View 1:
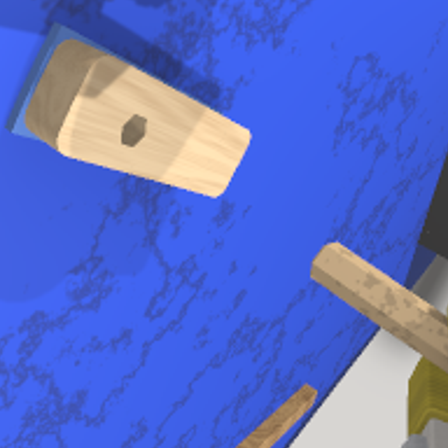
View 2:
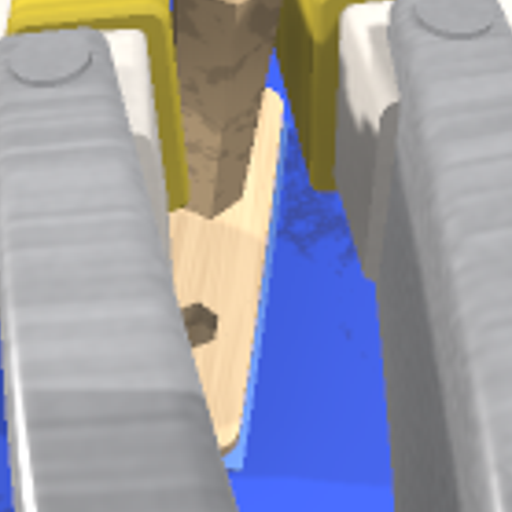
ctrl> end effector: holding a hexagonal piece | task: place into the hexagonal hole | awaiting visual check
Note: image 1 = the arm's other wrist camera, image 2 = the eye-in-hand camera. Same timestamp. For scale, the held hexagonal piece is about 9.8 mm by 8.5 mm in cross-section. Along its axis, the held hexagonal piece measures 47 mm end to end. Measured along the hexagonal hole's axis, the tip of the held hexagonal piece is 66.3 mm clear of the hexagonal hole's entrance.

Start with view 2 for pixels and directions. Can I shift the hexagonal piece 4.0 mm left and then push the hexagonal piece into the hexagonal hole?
Not yet. Swing the hexagonal piece's tail end 4 degrees left and 2 degrees to the far side, pivoting on its tip. Twist it 15 degrees clockwise, as seen from its tail end. Then make that move, and push it straight in.
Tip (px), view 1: (321,257)
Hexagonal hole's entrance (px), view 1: (134,130)
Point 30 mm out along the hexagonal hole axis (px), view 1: (208,173)
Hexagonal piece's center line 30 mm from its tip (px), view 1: (433,335)
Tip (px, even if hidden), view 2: (206,186)
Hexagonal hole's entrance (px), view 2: (195,325)
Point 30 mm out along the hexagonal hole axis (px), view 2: (187,278)
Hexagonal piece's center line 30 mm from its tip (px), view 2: (218,63)
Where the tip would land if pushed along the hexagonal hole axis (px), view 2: (215,322)
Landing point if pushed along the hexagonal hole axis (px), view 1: (130,144)
